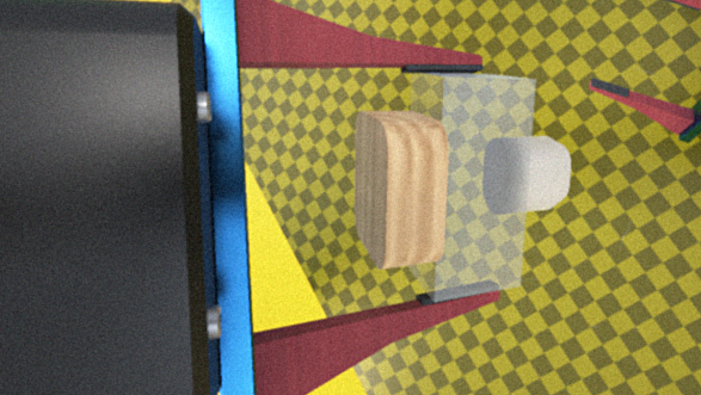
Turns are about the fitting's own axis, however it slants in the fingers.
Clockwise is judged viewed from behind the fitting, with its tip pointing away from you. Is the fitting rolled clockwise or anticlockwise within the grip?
Clockwise
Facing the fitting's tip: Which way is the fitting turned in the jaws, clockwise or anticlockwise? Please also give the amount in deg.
Anticlockwise, 13°
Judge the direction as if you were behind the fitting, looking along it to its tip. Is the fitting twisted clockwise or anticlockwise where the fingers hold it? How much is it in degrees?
Clockwise, 13°
